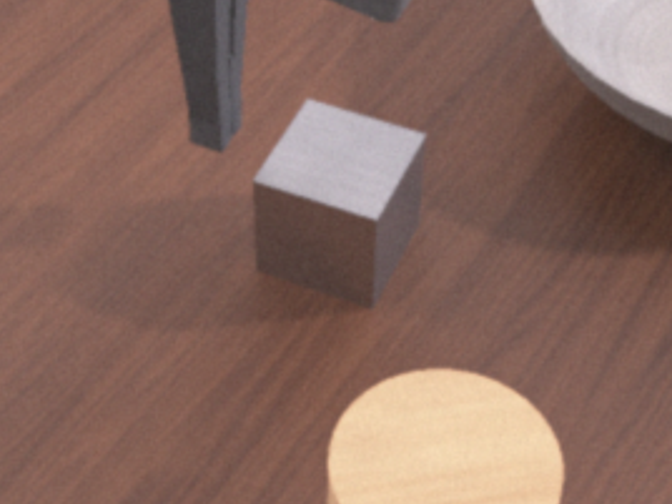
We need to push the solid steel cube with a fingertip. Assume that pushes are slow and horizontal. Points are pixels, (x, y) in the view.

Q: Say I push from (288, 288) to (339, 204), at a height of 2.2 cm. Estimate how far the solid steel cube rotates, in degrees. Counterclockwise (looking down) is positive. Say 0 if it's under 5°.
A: 0
